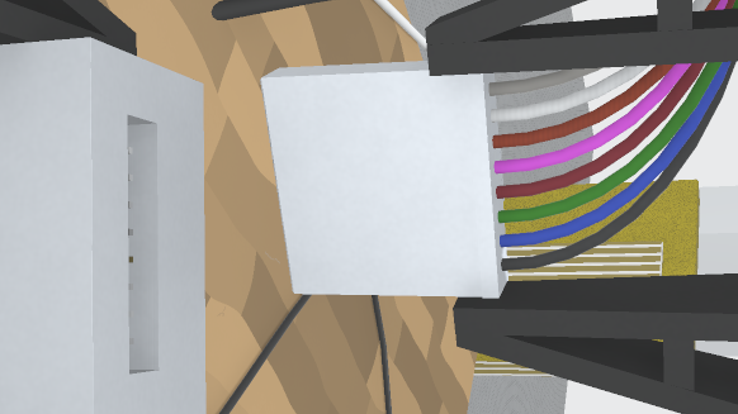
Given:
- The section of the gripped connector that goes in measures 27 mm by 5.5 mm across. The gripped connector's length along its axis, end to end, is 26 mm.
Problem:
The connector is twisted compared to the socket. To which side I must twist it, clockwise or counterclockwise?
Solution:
Clockwise
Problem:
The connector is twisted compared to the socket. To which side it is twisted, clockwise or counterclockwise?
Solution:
Counterclockwise
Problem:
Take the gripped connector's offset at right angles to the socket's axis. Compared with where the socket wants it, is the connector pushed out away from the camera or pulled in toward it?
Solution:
Pushed out
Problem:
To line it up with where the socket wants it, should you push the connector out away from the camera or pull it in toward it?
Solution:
Pull in
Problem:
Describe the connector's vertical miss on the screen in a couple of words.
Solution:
Too far up
